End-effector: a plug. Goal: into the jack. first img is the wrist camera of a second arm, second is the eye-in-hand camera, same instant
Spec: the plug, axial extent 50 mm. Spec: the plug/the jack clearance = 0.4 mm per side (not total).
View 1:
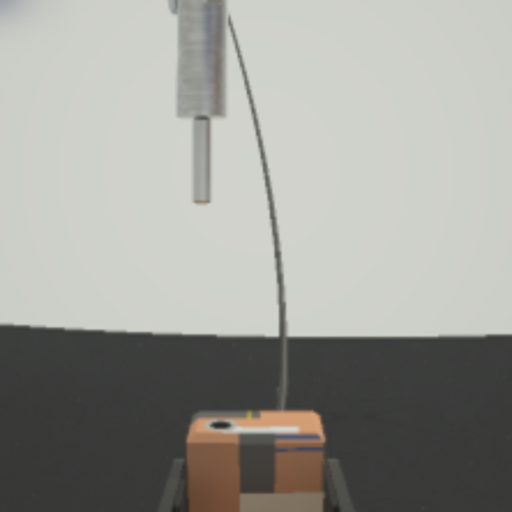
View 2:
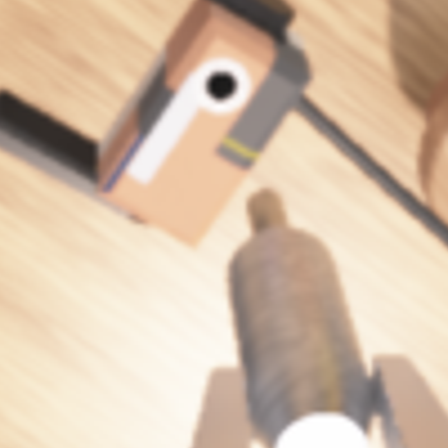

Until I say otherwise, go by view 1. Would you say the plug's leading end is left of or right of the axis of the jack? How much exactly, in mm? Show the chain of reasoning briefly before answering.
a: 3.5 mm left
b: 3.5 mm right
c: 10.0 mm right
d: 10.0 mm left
Leading end at [201, 203], jack at [220, 425]
Gap along the axis ≈ 48.9 mm
Pushed straight in, it lands at [204, 423]
Its miss has a component of 16.1 px left
Scale that way ≈ 4.55 px/mm
Offset = 16.1 / 4.55 = 3.5 mm
=> a
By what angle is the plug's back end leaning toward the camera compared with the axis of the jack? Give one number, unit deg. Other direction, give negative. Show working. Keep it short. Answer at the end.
If it were straight, the plug would be seen about 86° from end-on
It's seen about 88° from end-on
Its back end leans 88 - 86 = 2° away from the camera, so its leading end points toward the camera
=> -2
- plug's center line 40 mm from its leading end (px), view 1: [202, 14]
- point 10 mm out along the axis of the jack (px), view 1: [220, 382]
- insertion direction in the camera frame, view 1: [0.00, 1.00, 0.03]
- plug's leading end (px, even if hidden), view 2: [264, 204]
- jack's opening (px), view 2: [221, 85]
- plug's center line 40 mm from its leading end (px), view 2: [307, 390]
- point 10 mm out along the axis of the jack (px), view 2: [224, 109]
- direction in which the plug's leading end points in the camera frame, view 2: [0.01, -0.27, 0.96]
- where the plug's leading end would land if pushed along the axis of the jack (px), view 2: [241, 66]
